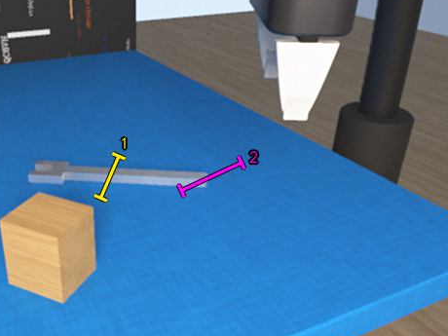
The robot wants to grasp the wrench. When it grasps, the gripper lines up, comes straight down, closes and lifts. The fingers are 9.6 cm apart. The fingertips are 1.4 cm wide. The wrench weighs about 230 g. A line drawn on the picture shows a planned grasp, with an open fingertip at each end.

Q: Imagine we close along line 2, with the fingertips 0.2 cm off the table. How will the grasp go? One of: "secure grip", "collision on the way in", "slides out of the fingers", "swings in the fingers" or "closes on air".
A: slides out of the fingers
